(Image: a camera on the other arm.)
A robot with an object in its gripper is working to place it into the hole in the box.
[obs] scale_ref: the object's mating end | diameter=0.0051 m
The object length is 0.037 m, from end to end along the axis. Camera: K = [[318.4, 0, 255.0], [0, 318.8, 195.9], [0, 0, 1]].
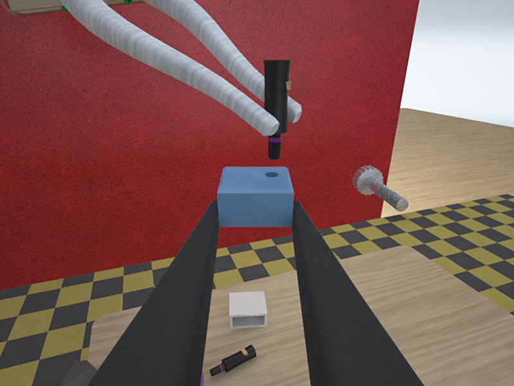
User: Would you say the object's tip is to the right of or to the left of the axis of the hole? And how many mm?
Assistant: right, 0.8 mm
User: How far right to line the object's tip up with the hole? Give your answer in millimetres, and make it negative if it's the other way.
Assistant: -0.8
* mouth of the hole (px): (271, 174)
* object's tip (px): (274, 158)
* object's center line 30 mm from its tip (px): (276, 79)
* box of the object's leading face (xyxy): [268, 156, 279, 159]
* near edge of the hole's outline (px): (271, 177)
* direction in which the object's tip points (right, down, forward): [-0.01, 0.90, 0.44]
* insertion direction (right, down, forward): [0.00, 0.90, 0.44]
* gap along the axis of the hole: 7.4 mm
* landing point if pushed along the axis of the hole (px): (273, 174)
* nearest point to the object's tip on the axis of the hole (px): (272, 157)
